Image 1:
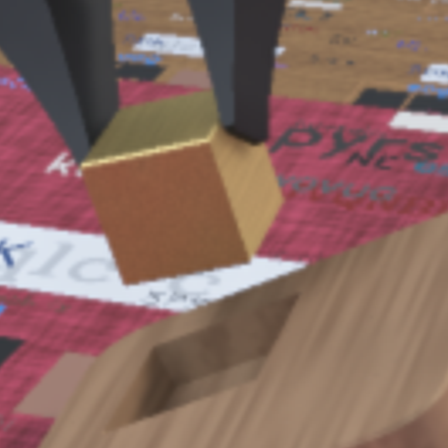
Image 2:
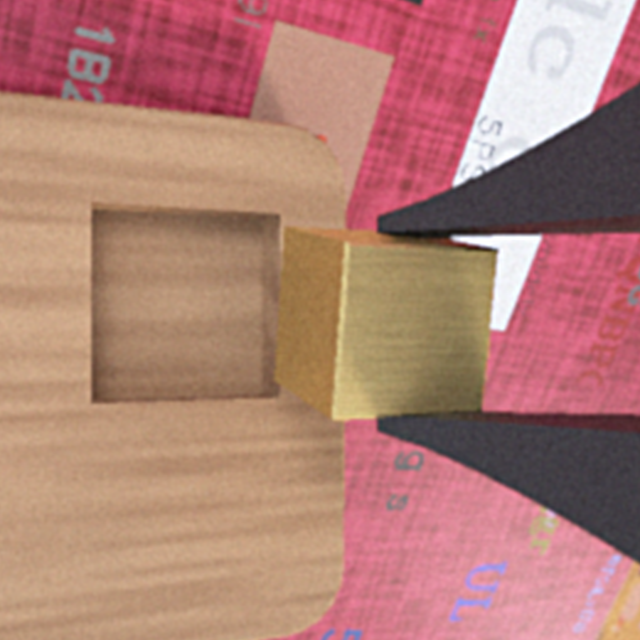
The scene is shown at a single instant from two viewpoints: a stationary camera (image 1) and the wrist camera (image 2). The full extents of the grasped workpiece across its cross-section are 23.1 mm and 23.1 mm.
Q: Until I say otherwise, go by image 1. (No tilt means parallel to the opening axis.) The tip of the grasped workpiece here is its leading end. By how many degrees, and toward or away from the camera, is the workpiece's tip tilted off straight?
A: 5 degrees, away from the camera.
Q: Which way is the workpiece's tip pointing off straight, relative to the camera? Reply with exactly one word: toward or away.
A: away
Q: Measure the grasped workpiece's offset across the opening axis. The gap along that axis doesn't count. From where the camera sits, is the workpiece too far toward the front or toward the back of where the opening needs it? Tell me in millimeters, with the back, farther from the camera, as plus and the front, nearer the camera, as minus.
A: +19 mm
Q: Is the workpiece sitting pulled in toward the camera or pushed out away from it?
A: Pushed out away from the camera, 19 mm.
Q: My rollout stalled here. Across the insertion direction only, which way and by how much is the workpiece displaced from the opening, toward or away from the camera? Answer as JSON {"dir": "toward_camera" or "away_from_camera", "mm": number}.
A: {"dir": "away_from_camera", "mm": 19}
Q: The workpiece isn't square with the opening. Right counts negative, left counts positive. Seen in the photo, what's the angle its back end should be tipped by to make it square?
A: 9°
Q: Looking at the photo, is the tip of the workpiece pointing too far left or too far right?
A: It's pointing too far left.
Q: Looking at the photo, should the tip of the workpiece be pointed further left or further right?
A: It should be pointed further right.
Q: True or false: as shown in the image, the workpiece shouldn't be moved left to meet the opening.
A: False
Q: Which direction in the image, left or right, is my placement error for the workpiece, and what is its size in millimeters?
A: Right, 10 mm
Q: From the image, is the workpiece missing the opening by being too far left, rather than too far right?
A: No
